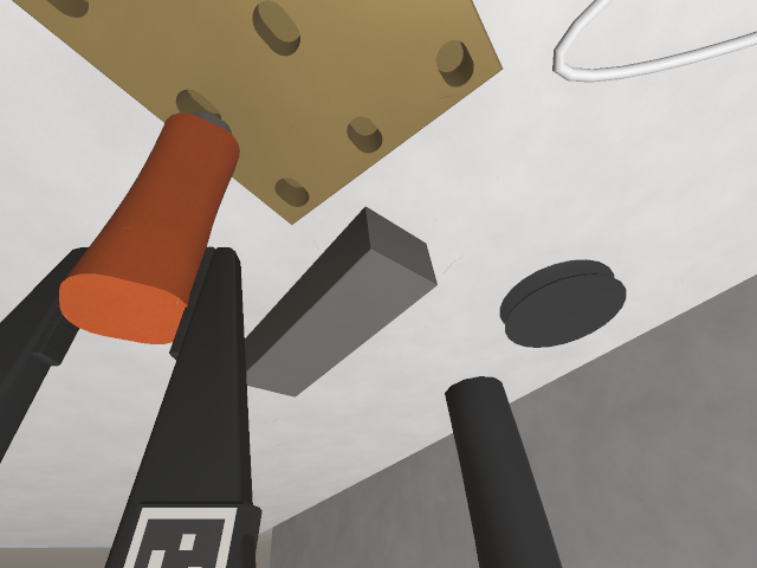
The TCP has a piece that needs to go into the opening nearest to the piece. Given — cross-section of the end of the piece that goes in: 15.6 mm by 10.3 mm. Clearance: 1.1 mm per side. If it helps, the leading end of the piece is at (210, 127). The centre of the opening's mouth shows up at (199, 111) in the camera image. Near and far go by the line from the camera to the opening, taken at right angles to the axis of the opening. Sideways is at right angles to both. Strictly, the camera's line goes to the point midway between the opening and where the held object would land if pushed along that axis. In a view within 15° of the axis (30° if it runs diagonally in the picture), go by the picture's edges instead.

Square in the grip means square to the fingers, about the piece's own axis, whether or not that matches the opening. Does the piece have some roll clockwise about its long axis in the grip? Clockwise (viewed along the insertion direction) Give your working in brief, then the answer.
Across its leading end, its midline runs from (190, 118) to (230, 135)
Square in the fingers, that would run from (191, 128) to (230, 126)
So it's rolled about 30° clockwise
Answer: yes

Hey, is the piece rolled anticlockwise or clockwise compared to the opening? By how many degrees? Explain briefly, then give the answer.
Across its leading end, its midline runs from (190, 118) to (230, 135)
Matched to the opening, that would run from (194, 112) to (226, 141)
So it's rolled about 23° anticlockwise
Answer: 23° anticlockwise

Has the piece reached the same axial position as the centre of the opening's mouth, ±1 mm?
no

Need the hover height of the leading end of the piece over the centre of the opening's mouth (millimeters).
9.4

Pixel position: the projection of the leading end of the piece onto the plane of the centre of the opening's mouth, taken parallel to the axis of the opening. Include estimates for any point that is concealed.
(215, 116)

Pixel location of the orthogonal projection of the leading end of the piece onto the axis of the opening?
(193, 121)

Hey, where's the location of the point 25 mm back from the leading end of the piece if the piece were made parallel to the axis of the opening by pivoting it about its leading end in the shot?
(196, 160)
